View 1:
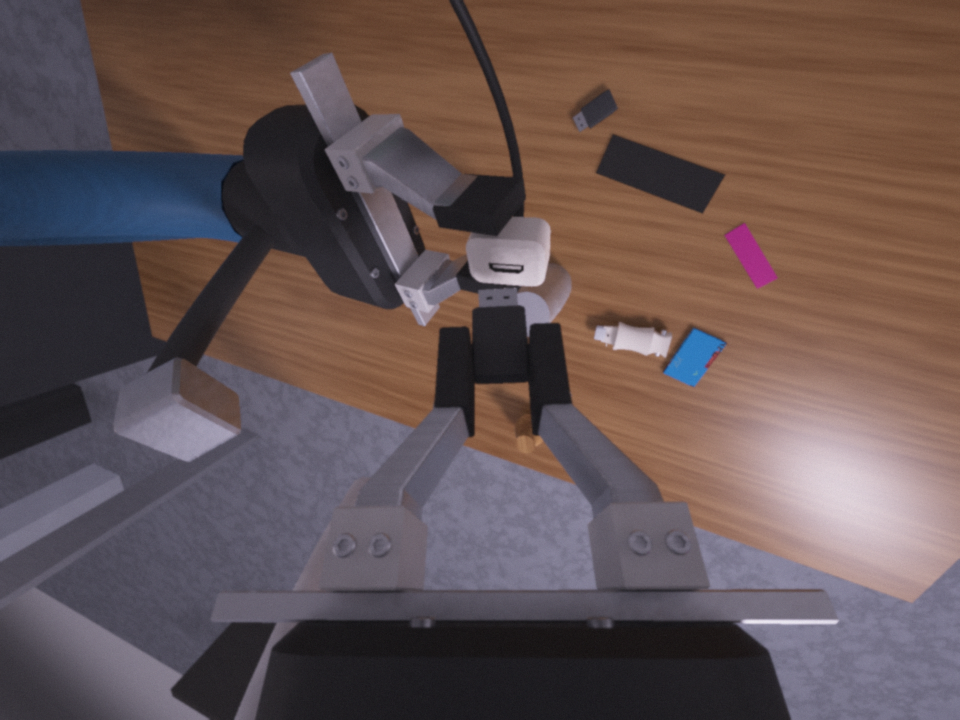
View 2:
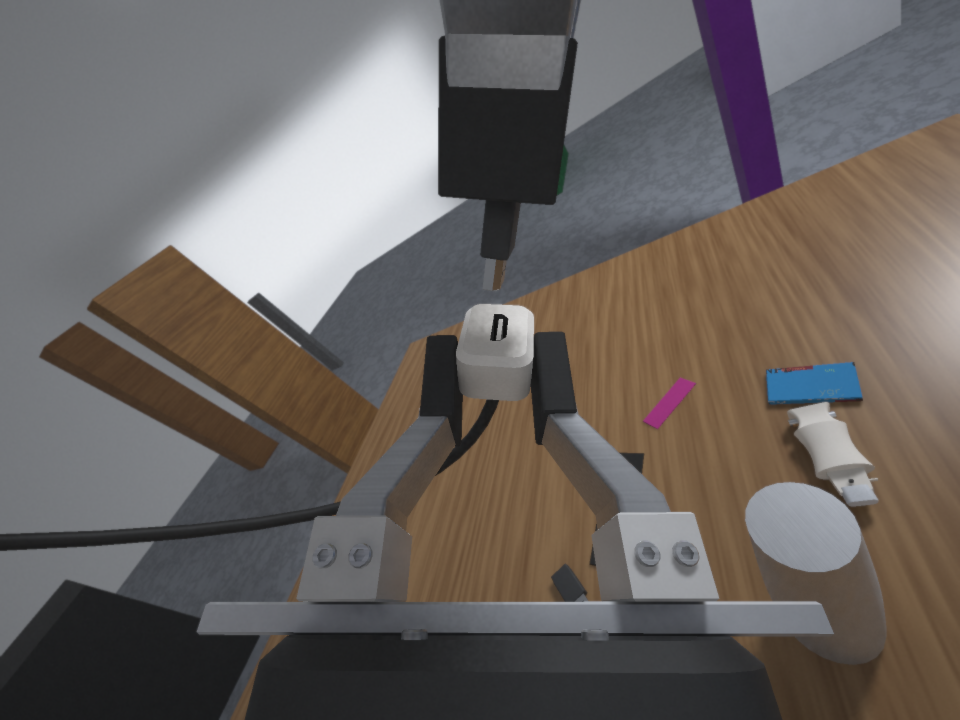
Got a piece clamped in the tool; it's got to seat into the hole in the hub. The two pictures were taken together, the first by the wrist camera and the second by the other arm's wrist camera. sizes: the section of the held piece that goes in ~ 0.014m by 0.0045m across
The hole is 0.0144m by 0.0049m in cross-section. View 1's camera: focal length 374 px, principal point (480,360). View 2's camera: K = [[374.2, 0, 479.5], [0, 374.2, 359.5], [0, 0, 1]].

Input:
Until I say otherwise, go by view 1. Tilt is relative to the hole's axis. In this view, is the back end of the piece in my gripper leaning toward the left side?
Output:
No
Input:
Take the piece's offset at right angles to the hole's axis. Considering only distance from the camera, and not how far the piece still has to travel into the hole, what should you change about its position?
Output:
Move it farther from the camera
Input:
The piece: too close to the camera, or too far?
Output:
Too close
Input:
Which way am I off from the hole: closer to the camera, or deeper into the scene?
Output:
Closer to the camera.
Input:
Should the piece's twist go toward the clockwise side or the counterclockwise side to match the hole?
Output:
counterclockwise
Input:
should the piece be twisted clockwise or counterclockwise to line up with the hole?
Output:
counterclockwise
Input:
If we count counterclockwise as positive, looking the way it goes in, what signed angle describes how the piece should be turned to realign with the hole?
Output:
4°
